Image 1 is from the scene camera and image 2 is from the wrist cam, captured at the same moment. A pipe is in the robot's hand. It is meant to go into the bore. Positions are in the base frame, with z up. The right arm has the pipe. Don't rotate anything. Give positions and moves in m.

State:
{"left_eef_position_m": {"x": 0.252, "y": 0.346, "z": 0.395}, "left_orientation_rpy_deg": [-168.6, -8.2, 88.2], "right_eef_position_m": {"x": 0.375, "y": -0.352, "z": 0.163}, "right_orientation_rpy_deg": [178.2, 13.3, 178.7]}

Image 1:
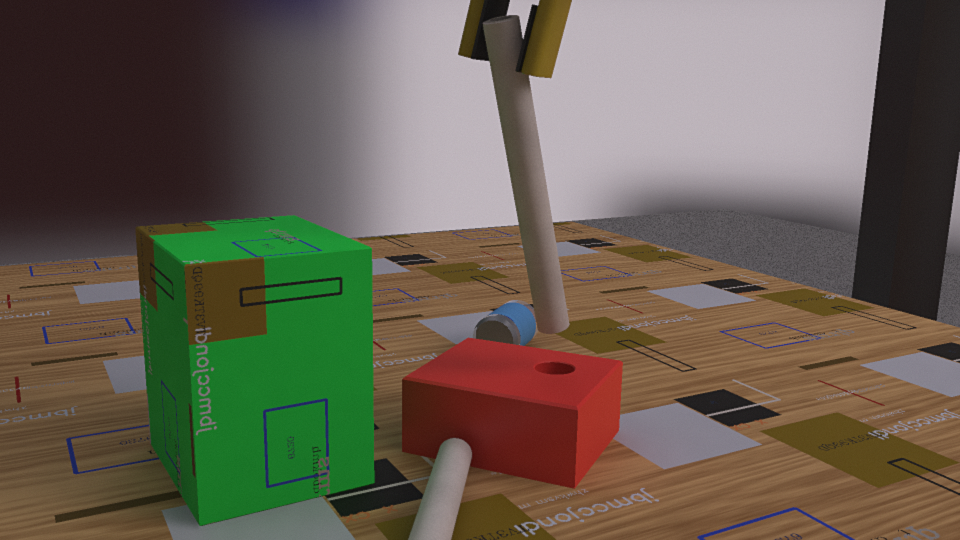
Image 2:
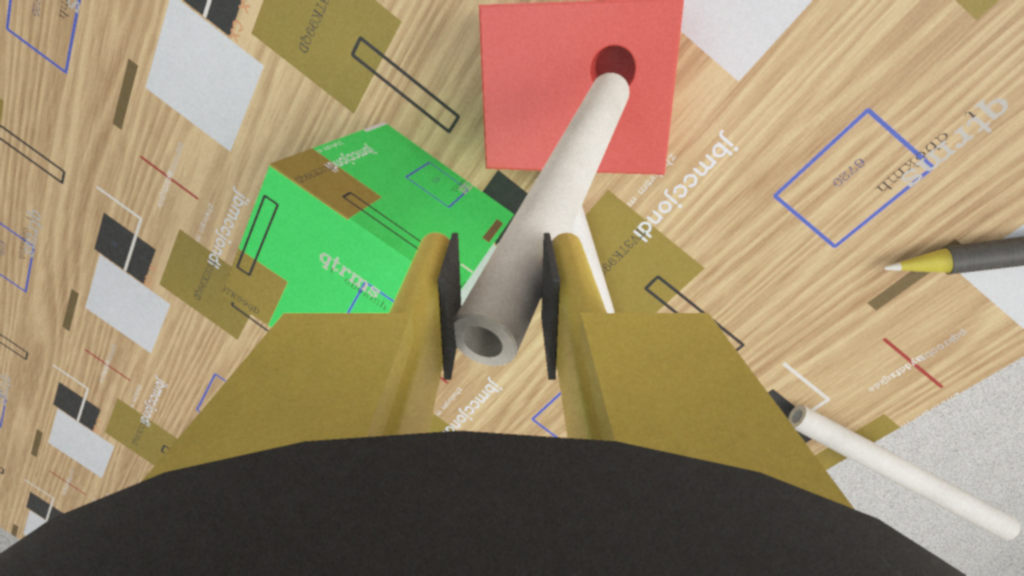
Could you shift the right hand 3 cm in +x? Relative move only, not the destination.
{"x": 0.030, "y": 0.000, "z": 0.000}
